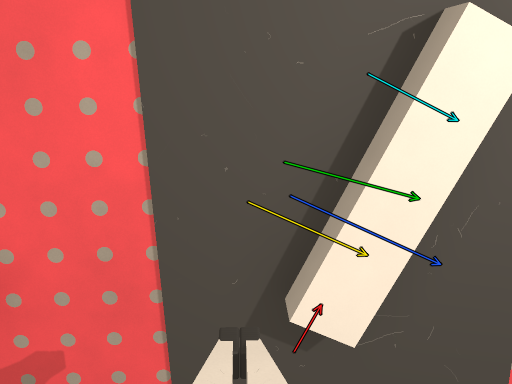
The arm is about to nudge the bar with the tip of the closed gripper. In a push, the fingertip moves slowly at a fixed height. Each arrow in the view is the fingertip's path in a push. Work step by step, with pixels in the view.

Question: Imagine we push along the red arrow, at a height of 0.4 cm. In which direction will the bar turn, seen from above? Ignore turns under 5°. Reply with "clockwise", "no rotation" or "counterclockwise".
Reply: Center of mass: (397, 187)
Path: (294, 351) to (321, 305)
Looking along the push, its line passes 0.1 cm left of the center of mass.
That leaves almost no lever to turn it.
Answer: no rotation
